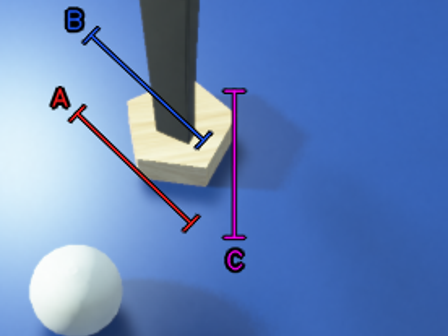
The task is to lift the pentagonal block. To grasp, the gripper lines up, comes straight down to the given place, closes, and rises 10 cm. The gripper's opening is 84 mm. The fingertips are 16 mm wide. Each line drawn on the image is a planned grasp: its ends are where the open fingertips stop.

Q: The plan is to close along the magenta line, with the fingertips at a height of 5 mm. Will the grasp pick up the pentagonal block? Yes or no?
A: No
